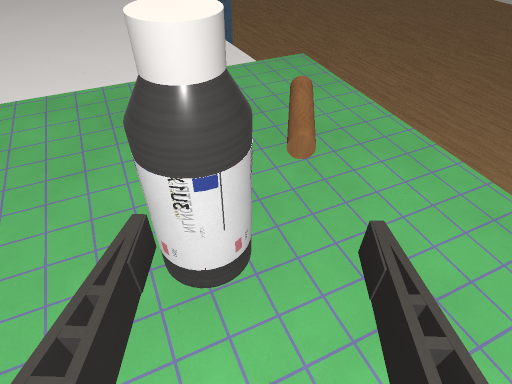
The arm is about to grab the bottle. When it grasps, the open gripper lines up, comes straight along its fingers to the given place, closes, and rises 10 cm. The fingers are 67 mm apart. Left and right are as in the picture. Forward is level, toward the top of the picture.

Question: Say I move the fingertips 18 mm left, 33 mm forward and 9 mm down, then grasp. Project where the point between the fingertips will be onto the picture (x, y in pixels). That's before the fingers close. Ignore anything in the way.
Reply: (213, 185)

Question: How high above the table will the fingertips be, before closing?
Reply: 48 mm

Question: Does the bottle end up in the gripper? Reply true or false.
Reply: true
